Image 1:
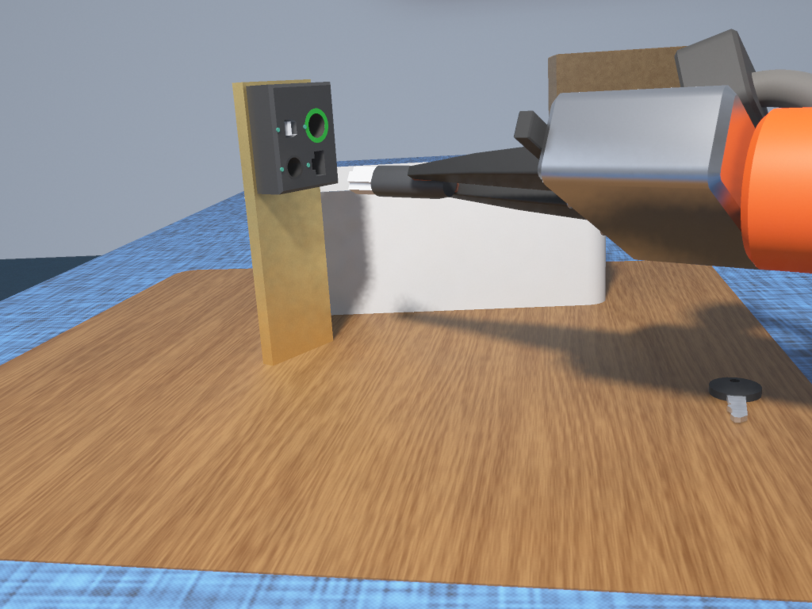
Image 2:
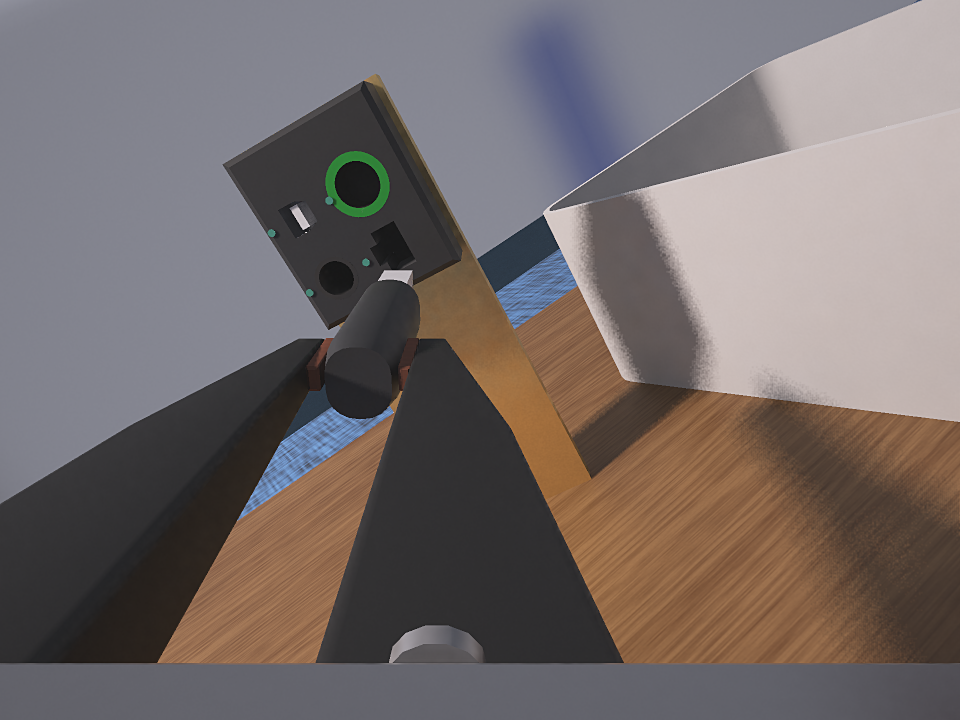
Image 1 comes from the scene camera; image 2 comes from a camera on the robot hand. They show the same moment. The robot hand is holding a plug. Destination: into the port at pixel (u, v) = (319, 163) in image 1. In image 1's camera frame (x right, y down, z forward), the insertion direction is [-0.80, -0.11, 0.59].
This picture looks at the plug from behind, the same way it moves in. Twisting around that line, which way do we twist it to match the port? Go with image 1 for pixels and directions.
Counterclockwise.
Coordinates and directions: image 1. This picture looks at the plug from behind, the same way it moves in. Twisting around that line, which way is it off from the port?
Clockwise.
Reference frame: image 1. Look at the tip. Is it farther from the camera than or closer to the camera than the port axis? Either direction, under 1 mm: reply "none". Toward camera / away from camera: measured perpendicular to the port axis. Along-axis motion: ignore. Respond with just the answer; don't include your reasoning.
farther
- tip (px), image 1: (354, 180)
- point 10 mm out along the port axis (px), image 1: (335, 163)
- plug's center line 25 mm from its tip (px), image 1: (395, 181)
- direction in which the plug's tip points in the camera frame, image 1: [-0.80, -0.11, 0.59]
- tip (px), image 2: (399, 293)
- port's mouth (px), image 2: (393, 247)
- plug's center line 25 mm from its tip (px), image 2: (385, 325)
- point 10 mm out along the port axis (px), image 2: (388, 254)
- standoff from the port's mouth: 21.9 mm
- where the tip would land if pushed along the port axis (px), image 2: (409, 273)
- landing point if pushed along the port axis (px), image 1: (321, 179)
